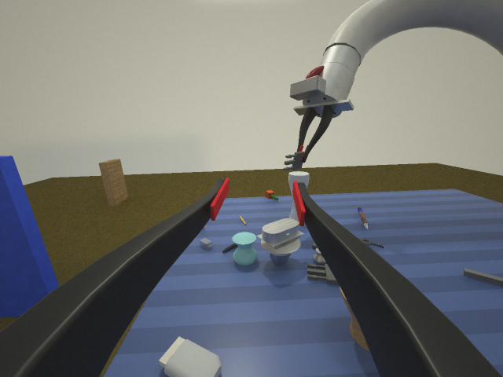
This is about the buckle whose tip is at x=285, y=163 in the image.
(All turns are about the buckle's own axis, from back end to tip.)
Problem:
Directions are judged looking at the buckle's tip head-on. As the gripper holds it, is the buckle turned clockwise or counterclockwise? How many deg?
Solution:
clockwise, 14°
